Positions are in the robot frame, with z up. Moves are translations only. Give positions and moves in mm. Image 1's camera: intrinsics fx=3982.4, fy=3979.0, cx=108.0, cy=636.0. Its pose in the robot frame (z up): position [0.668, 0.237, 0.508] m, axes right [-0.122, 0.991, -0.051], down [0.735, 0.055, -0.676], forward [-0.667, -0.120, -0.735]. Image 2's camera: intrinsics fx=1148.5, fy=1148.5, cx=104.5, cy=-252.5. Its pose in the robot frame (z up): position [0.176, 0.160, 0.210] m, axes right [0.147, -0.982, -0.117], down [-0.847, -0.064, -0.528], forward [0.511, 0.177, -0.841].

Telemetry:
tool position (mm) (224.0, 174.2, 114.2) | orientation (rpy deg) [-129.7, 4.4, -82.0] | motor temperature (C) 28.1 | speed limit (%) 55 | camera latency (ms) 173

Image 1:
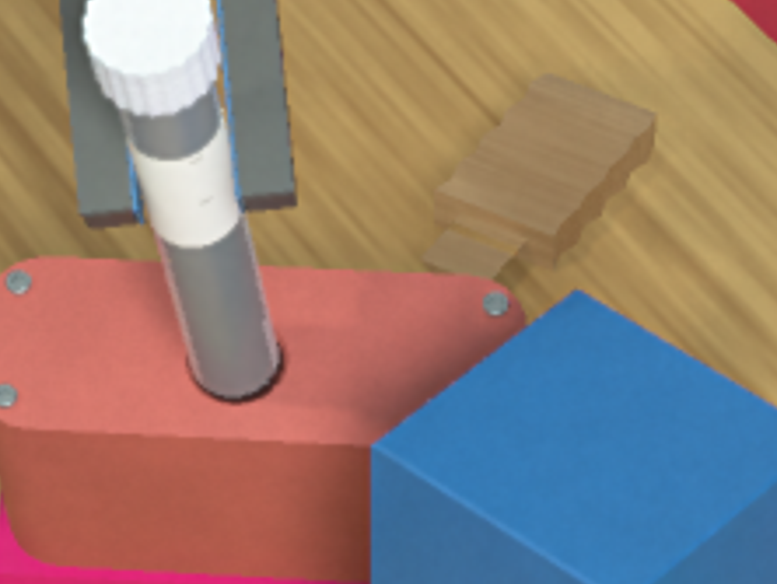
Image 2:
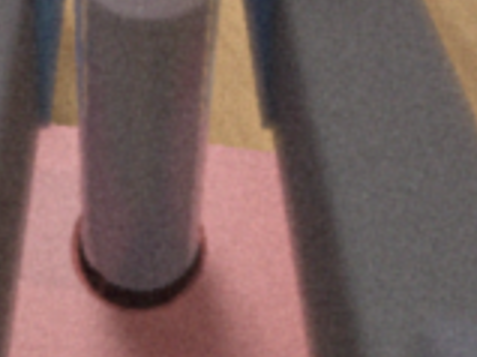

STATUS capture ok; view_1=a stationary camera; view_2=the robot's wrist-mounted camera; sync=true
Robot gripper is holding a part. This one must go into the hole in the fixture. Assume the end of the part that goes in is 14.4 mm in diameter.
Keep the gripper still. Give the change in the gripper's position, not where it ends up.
(0.0, 0.0, 0.0)
